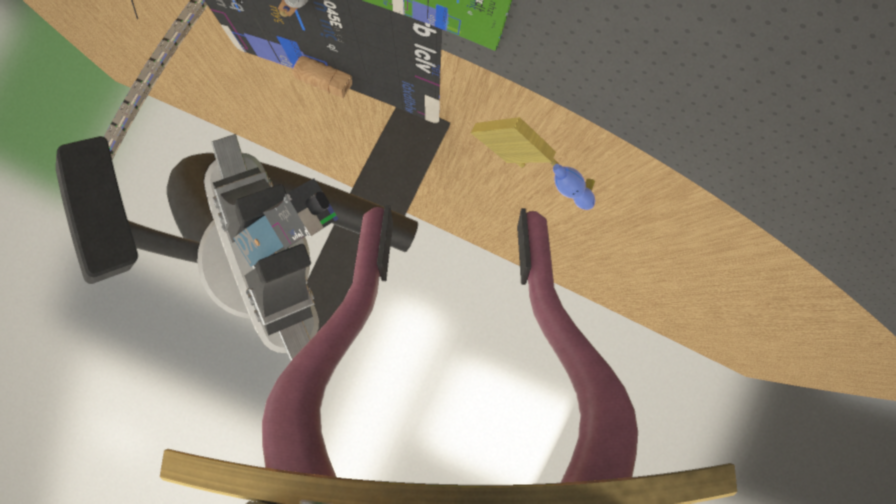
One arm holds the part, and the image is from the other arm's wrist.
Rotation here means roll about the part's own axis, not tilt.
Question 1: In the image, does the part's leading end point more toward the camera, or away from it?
Toward
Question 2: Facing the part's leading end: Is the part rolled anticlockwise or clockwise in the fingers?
Anticlockwise
